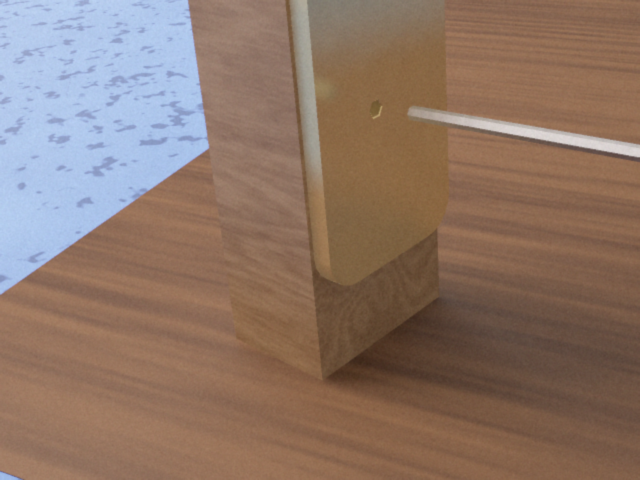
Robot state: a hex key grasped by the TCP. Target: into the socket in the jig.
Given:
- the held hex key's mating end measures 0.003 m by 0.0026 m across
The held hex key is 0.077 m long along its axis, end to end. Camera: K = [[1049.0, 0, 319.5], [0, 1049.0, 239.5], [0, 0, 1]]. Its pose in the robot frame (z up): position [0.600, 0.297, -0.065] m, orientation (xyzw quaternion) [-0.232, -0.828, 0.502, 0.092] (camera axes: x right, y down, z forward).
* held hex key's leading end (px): (411, 112)
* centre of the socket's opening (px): (375, 109)
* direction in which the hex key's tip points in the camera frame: [-0.75, -0.22, 0.63]
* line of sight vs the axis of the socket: 52°
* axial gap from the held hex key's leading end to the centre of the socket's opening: 10.6 mm
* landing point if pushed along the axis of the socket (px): (371, 102)
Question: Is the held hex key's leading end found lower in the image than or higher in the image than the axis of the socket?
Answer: higher
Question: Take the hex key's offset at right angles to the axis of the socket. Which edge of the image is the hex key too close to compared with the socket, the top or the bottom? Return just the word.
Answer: top
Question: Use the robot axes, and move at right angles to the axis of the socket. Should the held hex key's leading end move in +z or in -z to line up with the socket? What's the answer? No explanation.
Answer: -z
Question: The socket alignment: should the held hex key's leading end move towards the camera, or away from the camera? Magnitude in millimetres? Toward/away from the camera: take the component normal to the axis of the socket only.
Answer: away, 2.0 mm
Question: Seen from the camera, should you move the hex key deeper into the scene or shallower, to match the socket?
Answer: Deeper
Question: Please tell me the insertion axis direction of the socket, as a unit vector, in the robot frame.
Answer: [0.32, -0.95, 0.00]
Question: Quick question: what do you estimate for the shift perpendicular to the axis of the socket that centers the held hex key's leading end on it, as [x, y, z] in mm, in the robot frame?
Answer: [-1.2, -0.4, -1.9]
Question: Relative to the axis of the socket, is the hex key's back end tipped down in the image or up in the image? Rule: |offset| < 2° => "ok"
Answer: up
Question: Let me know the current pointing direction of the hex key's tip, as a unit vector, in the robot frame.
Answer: [0.35, -0.94, -0.05]
